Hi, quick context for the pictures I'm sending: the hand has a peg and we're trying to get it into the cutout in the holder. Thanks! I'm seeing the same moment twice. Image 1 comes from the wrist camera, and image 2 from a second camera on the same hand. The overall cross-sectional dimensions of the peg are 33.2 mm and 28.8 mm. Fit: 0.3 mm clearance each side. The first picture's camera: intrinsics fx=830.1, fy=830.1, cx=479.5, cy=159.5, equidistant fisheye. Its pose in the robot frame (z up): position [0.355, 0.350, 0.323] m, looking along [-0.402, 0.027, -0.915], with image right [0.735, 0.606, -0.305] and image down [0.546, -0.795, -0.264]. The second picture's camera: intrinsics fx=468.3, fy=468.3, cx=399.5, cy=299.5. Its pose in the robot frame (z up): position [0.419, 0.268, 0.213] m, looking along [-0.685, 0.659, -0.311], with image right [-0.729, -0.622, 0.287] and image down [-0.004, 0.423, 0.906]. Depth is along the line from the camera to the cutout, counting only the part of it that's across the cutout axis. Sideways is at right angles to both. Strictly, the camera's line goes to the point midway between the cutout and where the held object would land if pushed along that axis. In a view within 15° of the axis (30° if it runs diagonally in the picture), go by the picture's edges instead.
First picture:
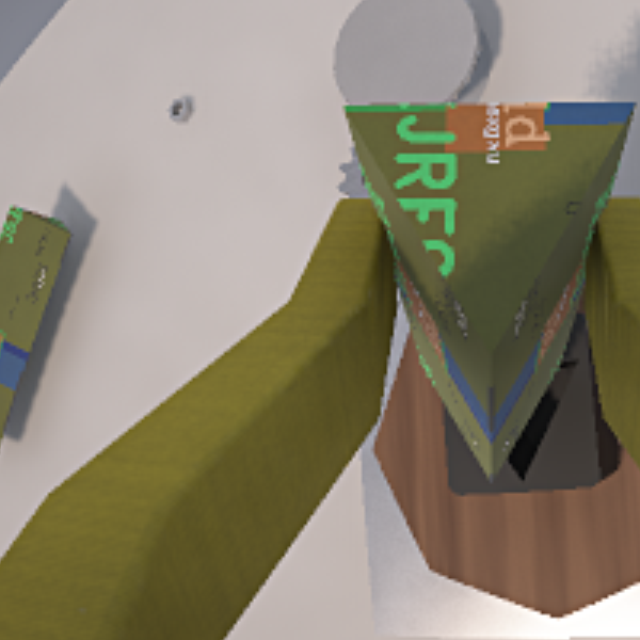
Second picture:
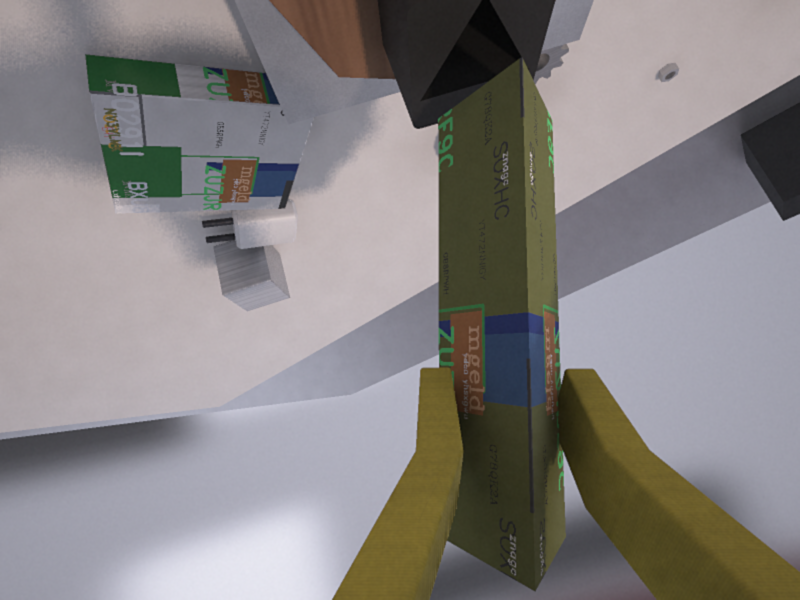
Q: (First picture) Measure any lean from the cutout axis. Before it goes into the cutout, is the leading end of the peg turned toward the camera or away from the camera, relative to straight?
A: away
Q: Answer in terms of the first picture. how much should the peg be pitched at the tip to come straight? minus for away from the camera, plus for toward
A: +18°
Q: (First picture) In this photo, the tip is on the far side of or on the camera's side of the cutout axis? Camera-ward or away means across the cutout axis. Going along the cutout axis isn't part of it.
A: Far side
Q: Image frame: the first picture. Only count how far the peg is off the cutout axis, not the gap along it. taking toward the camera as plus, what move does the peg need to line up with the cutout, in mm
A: +1.9 mm
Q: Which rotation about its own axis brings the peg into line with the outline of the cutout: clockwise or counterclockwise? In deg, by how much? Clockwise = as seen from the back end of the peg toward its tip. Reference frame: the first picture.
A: Counterclockwise, 3°
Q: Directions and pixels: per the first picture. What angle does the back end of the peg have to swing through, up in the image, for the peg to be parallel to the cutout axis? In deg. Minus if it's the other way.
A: -12
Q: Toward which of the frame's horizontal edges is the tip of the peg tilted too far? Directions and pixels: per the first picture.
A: Toward the bottom edge
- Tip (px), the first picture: [491, 403]
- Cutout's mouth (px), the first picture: [516, 405]
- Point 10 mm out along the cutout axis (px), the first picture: [505, 406]
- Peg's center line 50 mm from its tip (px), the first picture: [491, 346]
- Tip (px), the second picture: [502, 101]
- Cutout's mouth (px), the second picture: [477, 59]
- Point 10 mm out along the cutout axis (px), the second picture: [490, 86]
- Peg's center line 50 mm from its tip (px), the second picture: [506, 284]
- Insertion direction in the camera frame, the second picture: [-0.29, -0.91, 0.31]
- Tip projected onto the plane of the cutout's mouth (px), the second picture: [483, 59]
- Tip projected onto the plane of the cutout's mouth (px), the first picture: [508, 402]
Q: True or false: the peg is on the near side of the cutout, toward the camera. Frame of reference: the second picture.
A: False
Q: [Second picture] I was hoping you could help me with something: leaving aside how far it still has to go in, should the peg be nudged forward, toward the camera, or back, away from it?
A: forward
